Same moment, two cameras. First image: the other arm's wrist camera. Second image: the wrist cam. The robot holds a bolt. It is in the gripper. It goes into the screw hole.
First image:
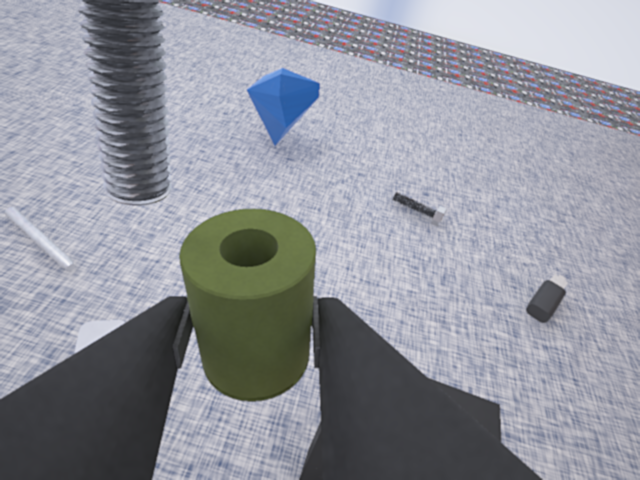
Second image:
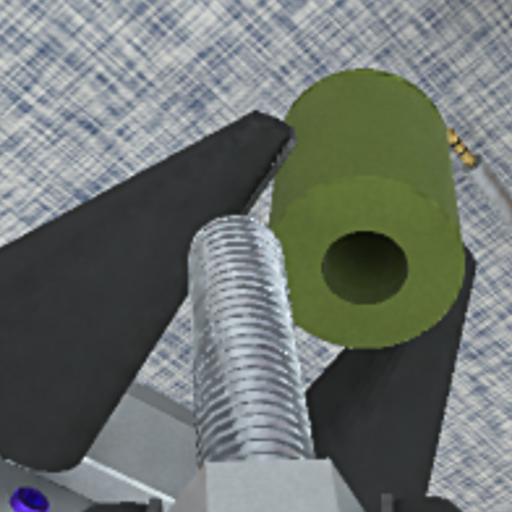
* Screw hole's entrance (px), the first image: (249, 246)
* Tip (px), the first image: (138, 190)
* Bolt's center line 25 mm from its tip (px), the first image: (122, 16)
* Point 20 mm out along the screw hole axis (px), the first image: (241, 146)
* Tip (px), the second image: (235, 254)
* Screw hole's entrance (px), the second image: (365, 268)
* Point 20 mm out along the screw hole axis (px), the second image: (365, 368)
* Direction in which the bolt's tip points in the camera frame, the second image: [-0.19, -0.60, 0.78]
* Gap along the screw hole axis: 12.0 mm
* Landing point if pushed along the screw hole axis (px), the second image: (244, 199)
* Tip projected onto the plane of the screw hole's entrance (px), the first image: (153, 247)

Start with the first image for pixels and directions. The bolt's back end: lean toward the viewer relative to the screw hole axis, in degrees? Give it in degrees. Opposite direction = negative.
-3

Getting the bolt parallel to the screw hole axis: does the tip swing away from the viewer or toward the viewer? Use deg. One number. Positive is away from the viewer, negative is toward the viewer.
3

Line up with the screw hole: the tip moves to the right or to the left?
Right

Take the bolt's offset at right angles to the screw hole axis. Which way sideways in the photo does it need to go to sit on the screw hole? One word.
right

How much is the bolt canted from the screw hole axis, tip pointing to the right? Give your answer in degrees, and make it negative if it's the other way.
-8

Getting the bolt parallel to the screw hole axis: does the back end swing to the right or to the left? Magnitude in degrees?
Left, 8 degrees
